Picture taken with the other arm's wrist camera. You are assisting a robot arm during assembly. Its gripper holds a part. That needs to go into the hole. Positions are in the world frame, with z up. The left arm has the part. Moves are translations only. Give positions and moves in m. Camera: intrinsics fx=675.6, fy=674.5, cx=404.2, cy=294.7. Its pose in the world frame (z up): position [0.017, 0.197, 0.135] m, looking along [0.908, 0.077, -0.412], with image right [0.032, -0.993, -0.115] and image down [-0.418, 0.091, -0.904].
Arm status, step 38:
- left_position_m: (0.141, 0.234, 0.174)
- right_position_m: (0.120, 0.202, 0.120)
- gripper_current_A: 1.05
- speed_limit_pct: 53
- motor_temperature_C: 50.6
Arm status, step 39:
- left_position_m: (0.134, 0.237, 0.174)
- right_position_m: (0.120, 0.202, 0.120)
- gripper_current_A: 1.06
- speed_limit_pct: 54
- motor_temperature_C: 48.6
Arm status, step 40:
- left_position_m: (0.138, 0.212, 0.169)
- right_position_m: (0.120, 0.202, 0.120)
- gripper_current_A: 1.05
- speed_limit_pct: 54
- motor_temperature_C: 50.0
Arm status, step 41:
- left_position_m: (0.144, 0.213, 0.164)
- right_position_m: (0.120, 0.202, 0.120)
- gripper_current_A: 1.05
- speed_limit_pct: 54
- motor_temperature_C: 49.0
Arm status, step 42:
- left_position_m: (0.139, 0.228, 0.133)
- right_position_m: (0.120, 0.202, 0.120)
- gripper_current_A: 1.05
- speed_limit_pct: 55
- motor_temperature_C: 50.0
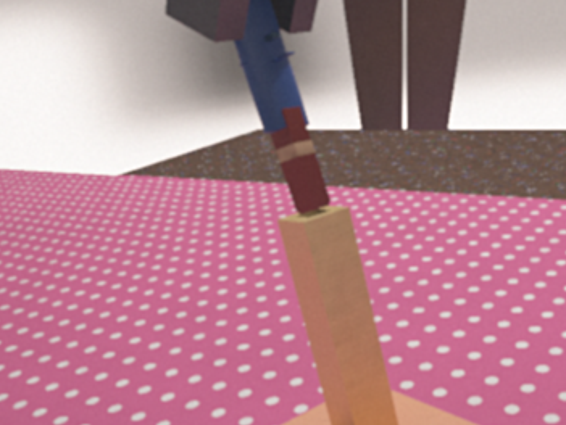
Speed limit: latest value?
55%
